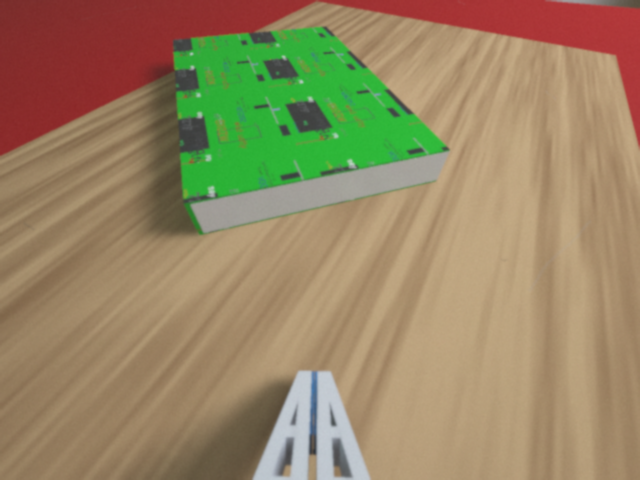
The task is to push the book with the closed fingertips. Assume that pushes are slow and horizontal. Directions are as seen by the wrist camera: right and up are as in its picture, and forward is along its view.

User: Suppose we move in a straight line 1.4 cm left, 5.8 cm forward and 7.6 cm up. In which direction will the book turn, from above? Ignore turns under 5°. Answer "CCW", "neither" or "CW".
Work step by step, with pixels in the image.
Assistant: The push goes from (314, 379) to (289, 174).
In the image, it goes mostly up.
The center of mass is at (282, 98). Projected to the push's height, it's at (282, 105).
The push's line passes through the center of mass.
Pushing up, through the center of mass, slides it with almost no turn.
Answer: neither
